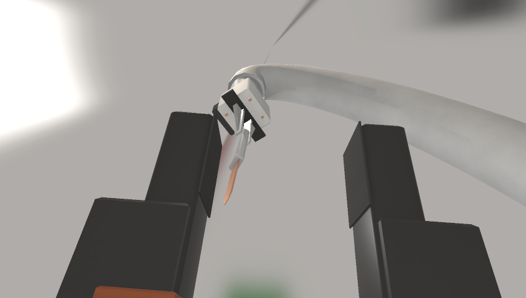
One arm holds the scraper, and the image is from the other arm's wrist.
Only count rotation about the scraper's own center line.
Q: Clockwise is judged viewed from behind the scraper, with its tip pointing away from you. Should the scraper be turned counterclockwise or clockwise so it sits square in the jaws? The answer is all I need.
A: Counterclockwise
